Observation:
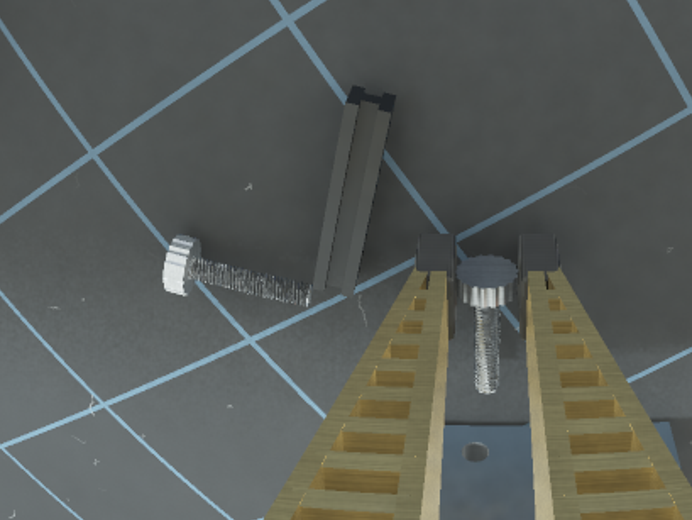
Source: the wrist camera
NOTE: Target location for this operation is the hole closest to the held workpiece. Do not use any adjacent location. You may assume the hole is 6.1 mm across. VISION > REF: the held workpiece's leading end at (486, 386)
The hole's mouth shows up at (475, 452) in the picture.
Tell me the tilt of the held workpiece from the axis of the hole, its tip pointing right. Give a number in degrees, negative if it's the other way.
1
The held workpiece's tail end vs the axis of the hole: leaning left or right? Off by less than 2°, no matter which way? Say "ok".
ok
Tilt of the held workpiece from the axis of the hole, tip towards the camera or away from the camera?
towards
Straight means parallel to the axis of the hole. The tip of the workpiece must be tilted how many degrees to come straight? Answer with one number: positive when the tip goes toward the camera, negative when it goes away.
-2°
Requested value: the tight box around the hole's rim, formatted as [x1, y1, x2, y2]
[461, 442, 489, 461]
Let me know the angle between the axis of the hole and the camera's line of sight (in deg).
42
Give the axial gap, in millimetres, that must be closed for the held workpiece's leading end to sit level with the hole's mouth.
20.2 mm
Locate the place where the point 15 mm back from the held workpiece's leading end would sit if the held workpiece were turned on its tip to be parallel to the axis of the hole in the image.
(488, 331)
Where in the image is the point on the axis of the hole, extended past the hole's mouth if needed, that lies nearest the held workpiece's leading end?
(476, 388)
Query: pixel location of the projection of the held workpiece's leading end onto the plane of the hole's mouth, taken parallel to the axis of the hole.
(484, 449)
